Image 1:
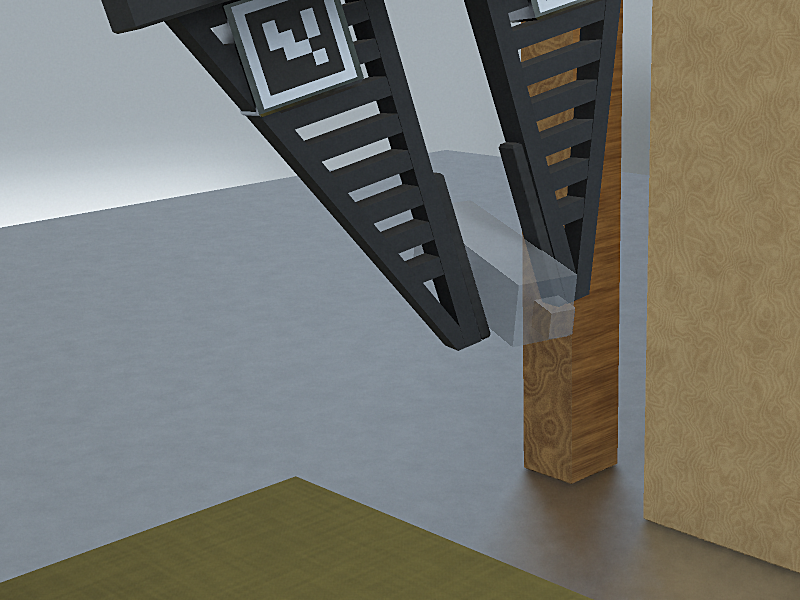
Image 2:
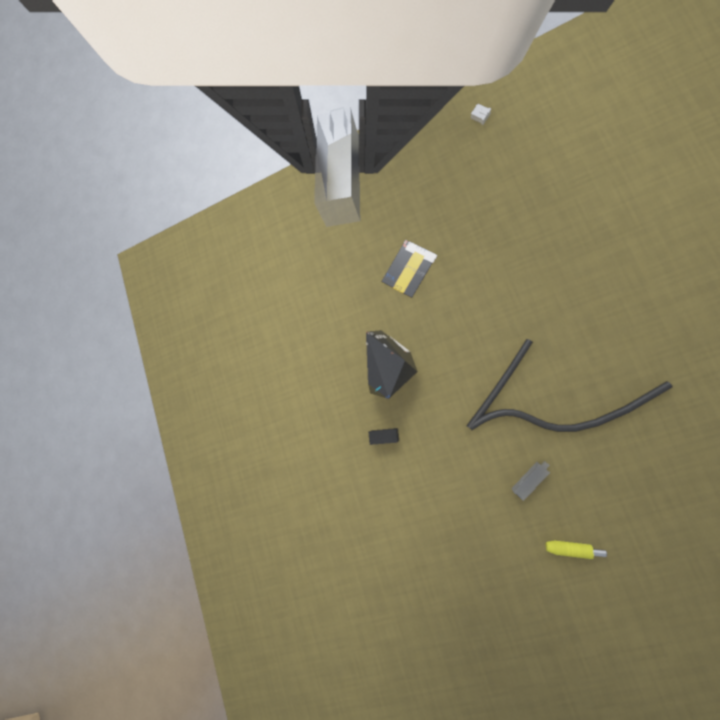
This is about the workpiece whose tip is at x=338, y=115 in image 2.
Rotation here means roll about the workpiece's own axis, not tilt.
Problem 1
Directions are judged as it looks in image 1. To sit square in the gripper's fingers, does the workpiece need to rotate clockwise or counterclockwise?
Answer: counterclockwise

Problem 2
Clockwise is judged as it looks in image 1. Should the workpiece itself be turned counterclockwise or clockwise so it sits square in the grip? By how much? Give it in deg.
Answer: 14° counterclockwise

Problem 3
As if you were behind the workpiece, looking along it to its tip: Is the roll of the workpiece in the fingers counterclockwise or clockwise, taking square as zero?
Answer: counterclockwise
